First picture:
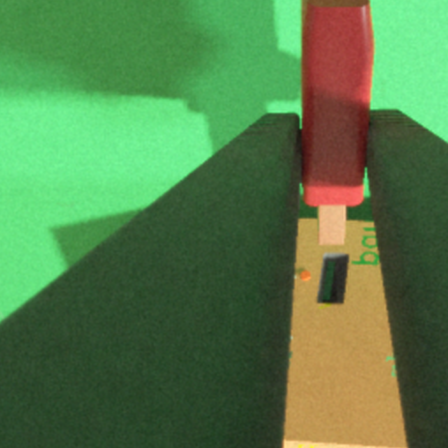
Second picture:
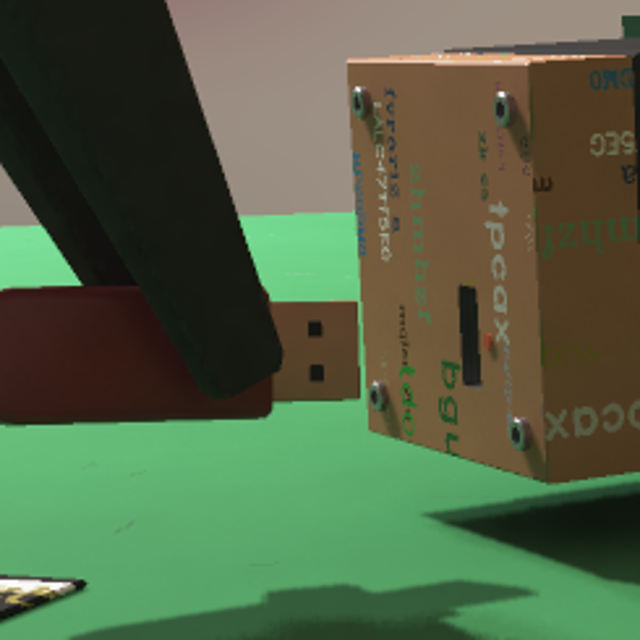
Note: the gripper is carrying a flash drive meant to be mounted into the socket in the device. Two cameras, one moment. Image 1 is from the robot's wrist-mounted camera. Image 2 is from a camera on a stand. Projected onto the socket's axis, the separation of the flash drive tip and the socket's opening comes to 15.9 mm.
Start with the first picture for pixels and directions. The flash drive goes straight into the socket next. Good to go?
No. Tilt the flash drive's back end 3 deg left and 5 deg away from the camera, pivoting on its tip. Twist it 8 deg clockwise, as seen from its back end. Then slide it straight in.
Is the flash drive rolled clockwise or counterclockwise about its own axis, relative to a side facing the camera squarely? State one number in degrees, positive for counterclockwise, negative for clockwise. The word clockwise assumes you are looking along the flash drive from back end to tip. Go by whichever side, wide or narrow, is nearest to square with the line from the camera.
3
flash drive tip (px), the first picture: [330, 218]
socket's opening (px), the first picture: [333, 277]
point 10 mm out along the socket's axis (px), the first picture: [331, 241]
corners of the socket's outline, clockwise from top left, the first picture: [323, 252], [349, 253], [343, 304], [315, 303]
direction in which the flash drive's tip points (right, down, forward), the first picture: [-0.04, 0.72, 0.69]
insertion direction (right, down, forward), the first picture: [0.02, 0.78, 0.63]
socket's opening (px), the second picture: [469, 337]
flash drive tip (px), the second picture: [353, 350]
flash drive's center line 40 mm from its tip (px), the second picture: [30, 356]
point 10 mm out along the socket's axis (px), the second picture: [397, 345]
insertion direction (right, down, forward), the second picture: [0.89, -0.14, 0.44]
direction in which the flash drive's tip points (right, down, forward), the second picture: [0.92, -0.05, 0.40]
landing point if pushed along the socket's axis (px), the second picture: [469, 337]
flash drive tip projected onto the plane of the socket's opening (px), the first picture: [333, 277]
